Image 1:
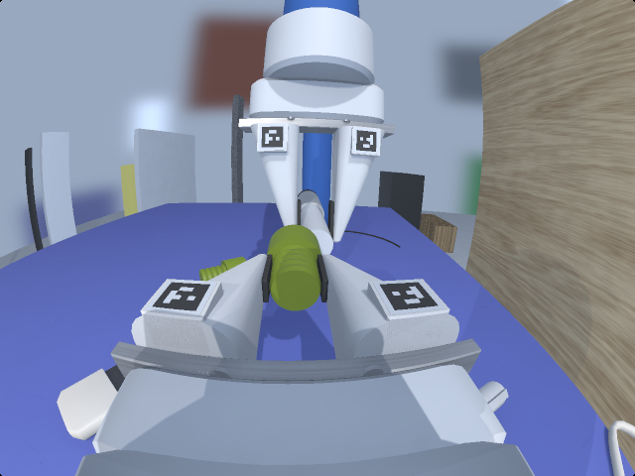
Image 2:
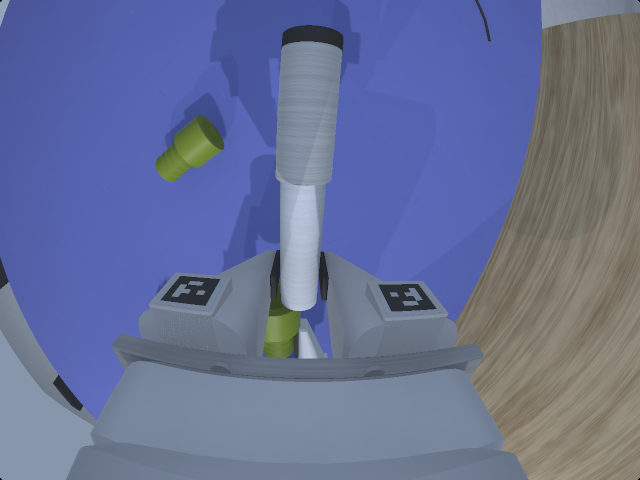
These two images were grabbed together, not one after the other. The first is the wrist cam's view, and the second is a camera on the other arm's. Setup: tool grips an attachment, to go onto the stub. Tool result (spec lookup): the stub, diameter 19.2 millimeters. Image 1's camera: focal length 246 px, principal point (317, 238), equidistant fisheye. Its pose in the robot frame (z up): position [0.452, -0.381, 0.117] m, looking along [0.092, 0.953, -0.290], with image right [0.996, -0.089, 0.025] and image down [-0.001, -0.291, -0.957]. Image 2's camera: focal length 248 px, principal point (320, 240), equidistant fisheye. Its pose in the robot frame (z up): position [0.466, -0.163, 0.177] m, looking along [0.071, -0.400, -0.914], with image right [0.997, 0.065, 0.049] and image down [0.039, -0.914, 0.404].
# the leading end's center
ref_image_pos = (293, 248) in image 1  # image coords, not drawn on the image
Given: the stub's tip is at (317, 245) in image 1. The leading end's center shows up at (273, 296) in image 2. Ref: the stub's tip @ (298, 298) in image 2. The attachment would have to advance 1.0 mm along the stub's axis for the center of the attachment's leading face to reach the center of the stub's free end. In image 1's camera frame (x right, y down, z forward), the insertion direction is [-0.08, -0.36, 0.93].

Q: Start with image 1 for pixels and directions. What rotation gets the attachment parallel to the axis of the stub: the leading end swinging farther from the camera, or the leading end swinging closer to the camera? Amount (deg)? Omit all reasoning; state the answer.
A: 0°
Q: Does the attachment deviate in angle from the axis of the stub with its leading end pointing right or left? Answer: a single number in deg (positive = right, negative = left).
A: -1
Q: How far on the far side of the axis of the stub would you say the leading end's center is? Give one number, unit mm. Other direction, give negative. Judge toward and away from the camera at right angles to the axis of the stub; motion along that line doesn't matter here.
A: 0.2
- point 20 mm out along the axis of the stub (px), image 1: (320, 260)
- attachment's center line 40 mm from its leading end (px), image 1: (295, 285)
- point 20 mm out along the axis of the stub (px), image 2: (298, 323)
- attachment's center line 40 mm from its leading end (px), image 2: (277, 342)
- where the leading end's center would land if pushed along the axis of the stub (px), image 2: (273, 295)
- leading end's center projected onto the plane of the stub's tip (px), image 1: (293, 247)
